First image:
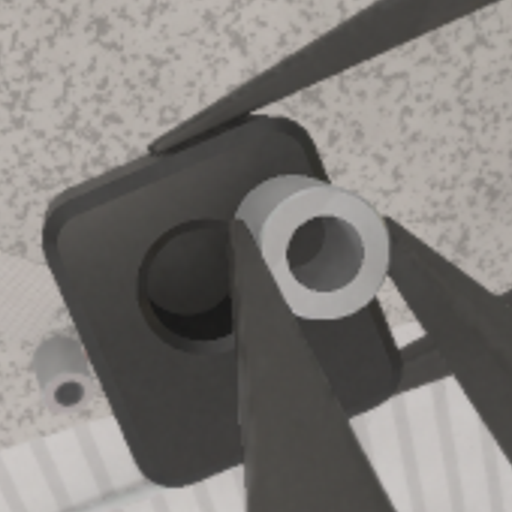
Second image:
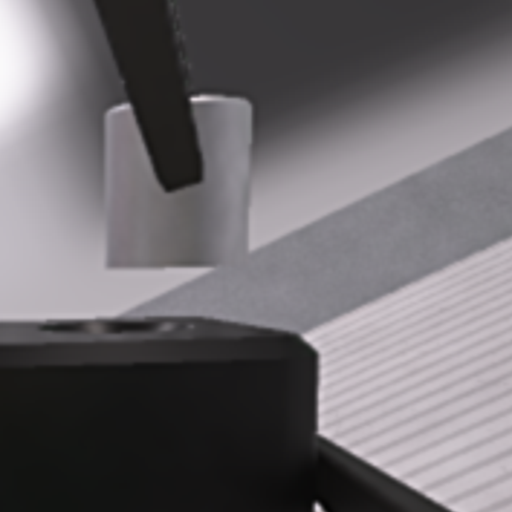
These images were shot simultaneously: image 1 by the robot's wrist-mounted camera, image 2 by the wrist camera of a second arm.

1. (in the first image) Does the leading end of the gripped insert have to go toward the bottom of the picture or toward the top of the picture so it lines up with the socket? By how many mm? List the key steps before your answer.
Leading end at (290, 234), socket at (205, 287)
Gap along the axis ≈ 8.5 mm
Pushed straight in, it lands at (278, 227)
Its miss has a component of 60.2 px toward the top of the picture
Scale that way ≈ 6.49 px/mm
Offset = 60.2 / 6.49 = 9.3 mm
Answer: 9.3 mm down
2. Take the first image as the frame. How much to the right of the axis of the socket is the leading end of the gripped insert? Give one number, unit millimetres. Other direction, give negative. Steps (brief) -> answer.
Leading end at (290, 234), socket at (205, 287)
Gap along the axis ≈ 8.5 mm
Pushed straight in, it lands at (278, 227)
Its miss has a component of 72.1 px right
Scale that way ≈ 6.55 px/mm
Offset = 72.1 / 6.55 = 11.0 mm
Answer: 11.0
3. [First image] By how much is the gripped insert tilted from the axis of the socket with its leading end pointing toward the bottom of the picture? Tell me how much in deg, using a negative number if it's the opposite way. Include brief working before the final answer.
Leading end at (290, 234)
10 mm back along its center line: (307, 243)
If it were straight, that would be at (307, 243)
The difference has a component of 0.0 px toward the bottom of the picture
At about 7.35 px/mm, that's 0.0 / 7.35 = 0.0 mm
Its tail end leans asin(0.0 / 10) = 0° that way
Answer: 0
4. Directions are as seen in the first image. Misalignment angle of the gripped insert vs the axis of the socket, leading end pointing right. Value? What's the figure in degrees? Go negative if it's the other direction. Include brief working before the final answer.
Leading end at (290, 234)
10 mm back along its center line: (307, 243)
If it were straight, that would be at (307, 243)
The difference has a component of 0.0 px right
At about 7.4 px/mm, that's 0.0 / 7.4 = 0.0 mm
Its tail end leans asin(0.0 / 10) = 0° that way
Answer: 0
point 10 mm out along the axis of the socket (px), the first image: (215, 299)
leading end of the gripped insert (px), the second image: (174, 266)
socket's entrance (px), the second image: (112, 327)
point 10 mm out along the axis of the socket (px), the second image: (113, 255)
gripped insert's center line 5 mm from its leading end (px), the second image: (175, 226)
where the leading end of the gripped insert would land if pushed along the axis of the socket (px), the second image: (174, 333)
